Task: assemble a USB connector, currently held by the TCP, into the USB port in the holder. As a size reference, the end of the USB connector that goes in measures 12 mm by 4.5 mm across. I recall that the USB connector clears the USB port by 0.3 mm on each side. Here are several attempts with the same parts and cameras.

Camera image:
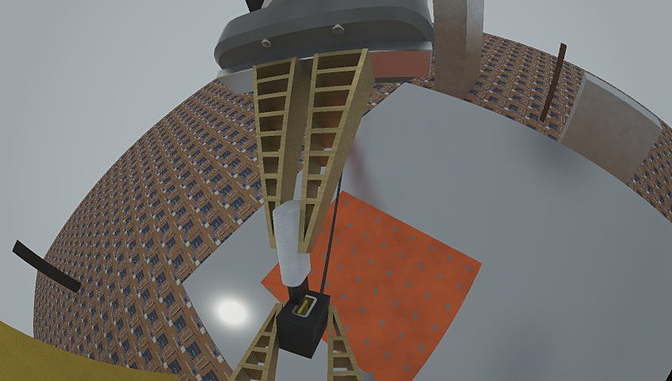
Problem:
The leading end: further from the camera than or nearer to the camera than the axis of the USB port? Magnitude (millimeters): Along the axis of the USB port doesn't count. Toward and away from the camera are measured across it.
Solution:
Further, 3 mm
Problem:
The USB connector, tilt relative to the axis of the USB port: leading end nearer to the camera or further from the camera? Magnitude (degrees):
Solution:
0 deg
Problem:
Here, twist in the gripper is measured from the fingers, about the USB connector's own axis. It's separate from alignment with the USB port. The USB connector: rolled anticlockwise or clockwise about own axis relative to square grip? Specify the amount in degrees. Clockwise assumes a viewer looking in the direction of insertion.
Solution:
0 deg
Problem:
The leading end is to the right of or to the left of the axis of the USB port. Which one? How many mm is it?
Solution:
Left, 2 mm
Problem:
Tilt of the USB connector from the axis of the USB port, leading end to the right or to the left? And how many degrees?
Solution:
Right, 7 deg
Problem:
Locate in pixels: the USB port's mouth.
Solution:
x=304, y=305

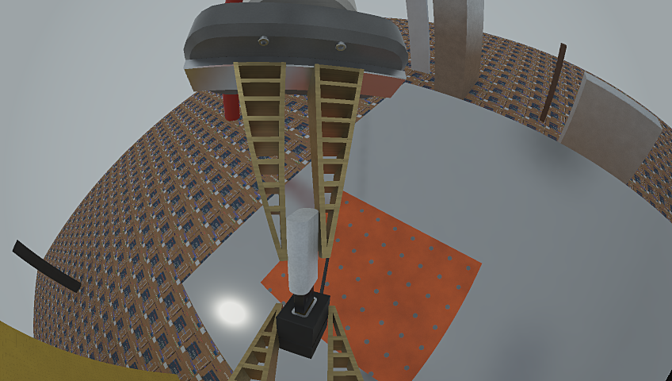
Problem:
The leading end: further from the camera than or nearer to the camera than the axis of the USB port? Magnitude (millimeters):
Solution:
0 mm
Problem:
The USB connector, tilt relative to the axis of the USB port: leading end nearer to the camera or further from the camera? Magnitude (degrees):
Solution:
Nearer, 1 deg
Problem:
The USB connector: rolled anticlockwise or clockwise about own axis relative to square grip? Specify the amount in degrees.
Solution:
Clockwise, 31 deg
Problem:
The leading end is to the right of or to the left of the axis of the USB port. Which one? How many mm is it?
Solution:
0 mm
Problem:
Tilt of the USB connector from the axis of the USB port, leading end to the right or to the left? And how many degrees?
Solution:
Right, 3 deg
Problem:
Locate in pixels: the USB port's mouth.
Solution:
x=304, y=305

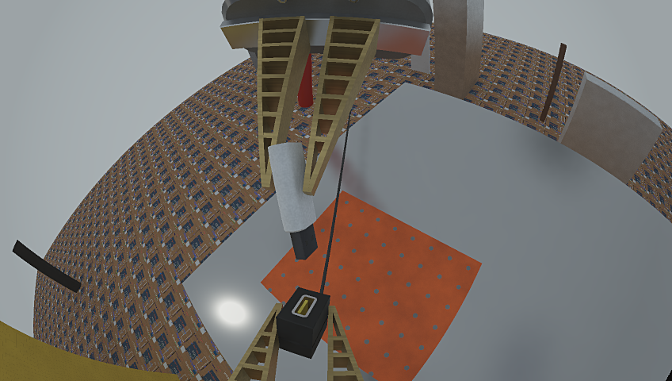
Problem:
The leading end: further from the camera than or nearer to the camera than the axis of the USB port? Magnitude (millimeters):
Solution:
Further, 2 mm
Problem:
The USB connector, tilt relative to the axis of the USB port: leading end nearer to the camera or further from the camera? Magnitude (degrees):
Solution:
Nearer, 8 deg
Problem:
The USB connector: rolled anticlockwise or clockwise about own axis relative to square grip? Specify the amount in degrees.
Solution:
Clockwise, 14 deg
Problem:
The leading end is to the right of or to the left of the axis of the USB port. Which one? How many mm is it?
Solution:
0 mm
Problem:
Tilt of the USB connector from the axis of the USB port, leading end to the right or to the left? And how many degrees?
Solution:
Right, 15 deg
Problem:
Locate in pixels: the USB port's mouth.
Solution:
x=304, y=305
